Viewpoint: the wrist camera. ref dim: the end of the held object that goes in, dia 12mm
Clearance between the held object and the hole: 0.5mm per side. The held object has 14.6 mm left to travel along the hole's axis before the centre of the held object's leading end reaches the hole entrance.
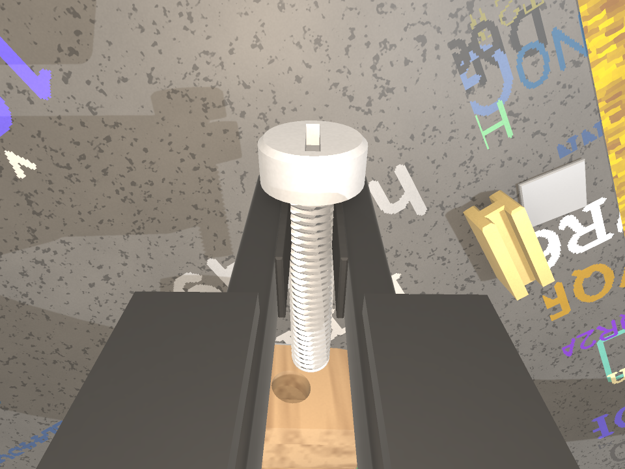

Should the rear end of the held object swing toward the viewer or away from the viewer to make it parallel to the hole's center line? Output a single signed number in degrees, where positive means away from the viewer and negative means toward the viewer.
7.9
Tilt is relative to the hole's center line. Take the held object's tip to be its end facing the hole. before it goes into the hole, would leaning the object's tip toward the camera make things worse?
no
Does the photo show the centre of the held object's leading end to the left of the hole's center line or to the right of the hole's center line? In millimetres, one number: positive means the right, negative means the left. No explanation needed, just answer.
4
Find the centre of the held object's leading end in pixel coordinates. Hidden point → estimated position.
(310, 356)
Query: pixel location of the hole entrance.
(291, 386)
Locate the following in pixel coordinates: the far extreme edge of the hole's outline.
(295, 371)
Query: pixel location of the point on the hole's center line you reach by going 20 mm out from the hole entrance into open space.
(301, 341)
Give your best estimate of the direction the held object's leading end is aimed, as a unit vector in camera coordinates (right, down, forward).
[-0.01, 0.82, 0.57]
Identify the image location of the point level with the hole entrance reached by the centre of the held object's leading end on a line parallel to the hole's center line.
(302, 388)
